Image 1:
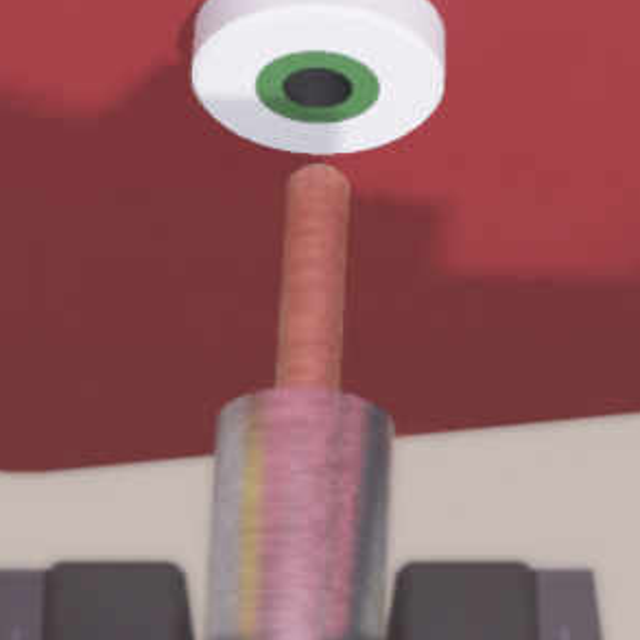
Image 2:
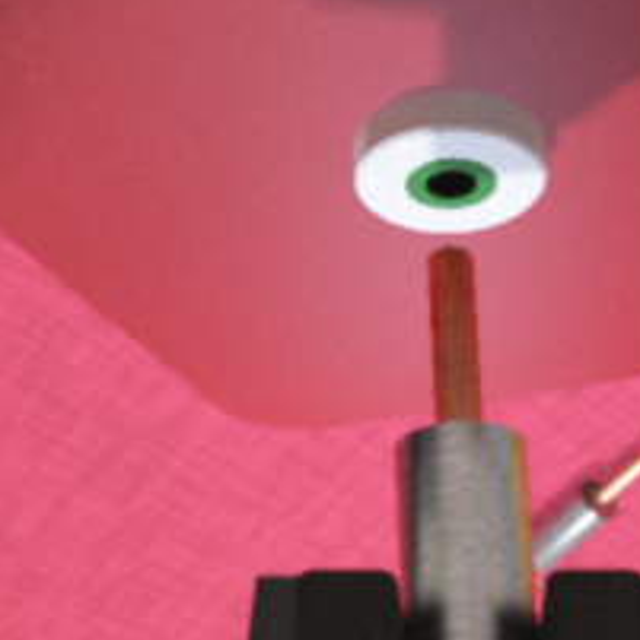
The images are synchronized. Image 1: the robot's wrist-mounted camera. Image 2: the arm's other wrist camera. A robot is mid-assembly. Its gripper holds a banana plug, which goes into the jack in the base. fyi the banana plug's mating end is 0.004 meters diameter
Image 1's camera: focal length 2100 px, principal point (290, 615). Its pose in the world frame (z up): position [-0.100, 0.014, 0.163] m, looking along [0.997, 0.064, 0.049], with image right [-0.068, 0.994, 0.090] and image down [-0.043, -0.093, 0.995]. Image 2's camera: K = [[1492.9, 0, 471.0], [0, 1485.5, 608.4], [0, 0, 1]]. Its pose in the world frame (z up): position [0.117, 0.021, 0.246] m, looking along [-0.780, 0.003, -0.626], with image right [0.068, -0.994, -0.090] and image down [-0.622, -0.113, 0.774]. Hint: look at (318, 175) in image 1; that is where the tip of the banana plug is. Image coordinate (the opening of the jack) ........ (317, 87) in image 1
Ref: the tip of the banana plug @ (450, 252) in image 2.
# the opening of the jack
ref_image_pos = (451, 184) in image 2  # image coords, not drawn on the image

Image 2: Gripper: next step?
It's lined up and straight, so slide it straight in.
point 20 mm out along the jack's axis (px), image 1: (306, 360)
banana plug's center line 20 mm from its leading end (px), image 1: (303, 457)
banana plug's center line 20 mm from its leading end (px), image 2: (461, 469)
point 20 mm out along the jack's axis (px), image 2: (459, 394)
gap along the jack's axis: 6.7 mm
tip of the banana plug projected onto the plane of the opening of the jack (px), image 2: (447, 184)
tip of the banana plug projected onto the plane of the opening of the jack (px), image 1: (322, 87)
